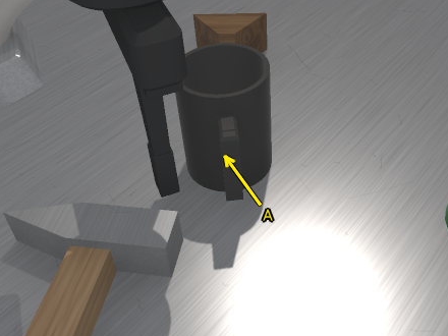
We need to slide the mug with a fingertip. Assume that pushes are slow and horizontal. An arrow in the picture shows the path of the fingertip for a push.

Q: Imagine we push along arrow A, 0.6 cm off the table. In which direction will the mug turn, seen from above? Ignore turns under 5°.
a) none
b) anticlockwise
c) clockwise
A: a
